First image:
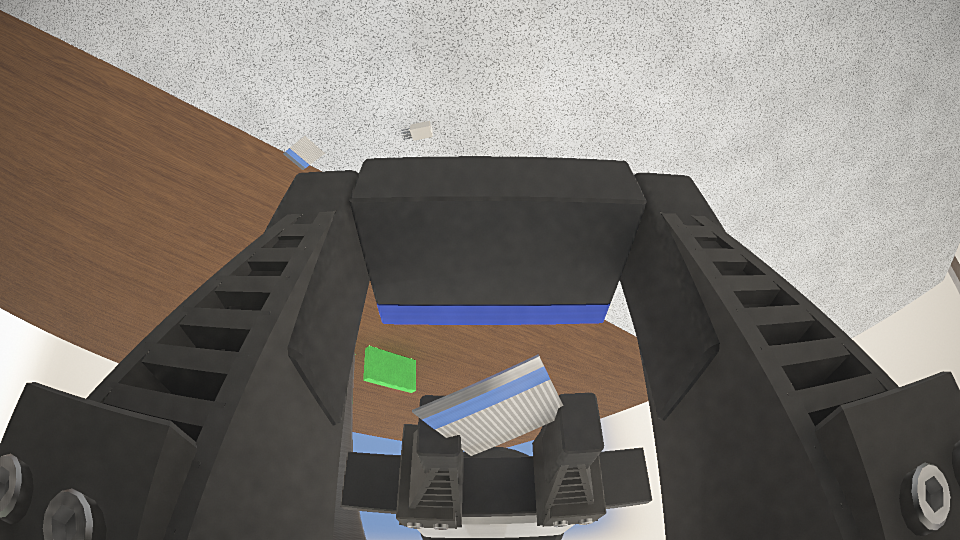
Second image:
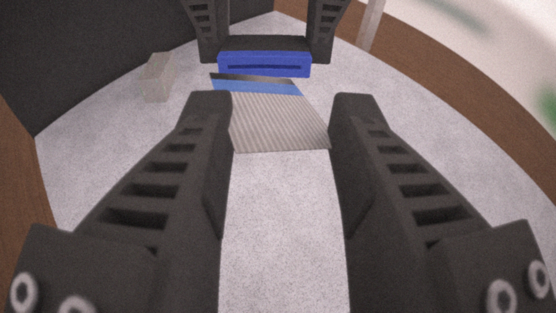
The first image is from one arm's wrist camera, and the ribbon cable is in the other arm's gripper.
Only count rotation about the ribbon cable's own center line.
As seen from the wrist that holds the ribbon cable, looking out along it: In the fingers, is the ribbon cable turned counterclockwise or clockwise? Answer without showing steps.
clockwise

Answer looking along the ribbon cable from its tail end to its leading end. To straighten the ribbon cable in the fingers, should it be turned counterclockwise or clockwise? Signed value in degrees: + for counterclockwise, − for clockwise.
17

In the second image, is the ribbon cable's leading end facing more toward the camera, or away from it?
away
